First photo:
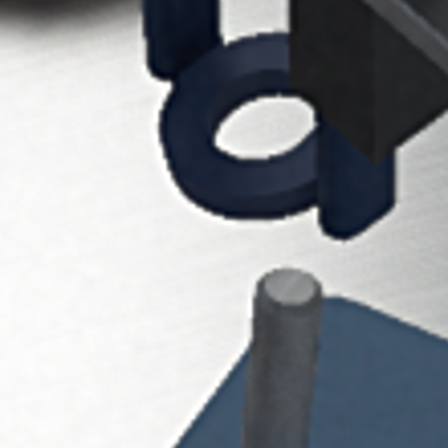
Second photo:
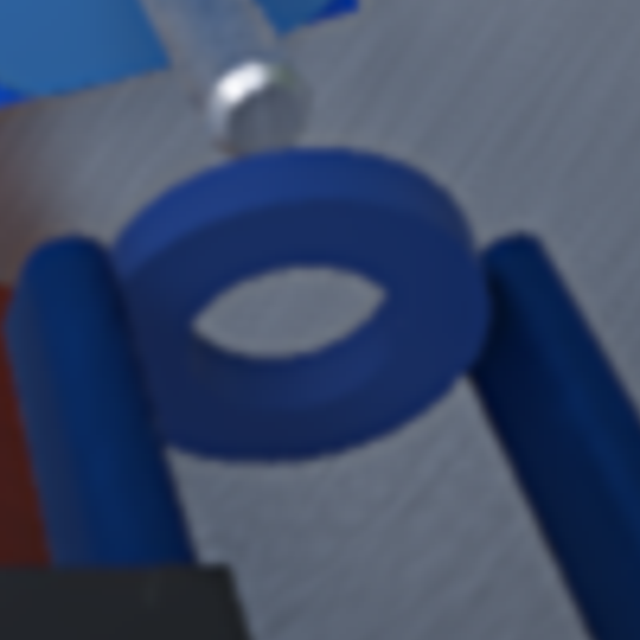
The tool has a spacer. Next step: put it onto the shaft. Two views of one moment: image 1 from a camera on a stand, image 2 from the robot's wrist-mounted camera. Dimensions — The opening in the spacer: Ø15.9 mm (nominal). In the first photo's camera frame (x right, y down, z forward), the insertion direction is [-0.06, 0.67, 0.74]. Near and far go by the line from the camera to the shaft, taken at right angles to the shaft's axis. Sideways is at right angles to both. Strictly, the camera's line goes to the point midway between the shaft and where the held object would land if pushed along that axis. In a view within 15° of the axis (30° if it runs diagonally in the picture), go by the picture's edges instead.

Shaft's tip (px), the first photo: (290, 285)
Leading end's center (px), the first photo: (270, 140)
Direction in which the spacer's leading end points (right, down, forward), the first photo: [0.20, 0.59, 0.78]
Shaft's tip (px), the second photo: (264, 119)
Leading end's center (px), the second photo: (286, 287)
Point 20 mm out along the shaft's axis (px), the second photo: (326, 229)
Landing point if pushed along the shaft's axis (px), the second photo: (210, 134)
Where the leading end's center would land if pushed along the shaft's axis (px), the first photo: (258, 272)
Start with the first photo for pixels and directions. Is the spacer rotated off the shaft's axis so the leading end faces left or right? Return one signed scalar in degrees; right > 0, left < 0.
14.4
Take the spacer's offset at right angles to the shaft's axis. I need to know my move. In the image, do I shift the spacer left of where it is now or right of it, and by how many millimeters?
Right of it, 4.6 mm
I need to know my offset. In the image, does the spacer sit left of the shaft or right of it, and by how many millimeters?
Left of it, 4.6 mm
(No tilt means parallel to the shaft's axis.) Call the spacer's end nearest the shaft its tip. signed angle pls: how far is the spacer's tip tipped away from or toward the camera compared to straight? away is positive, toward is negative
+6.2°
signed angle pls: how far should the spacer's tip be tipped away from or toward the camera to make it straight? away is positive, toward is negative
-6.2°
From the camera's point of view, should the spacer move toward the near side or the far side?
Toward the near side.
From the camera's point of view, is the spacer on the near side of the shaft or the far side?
The far side.
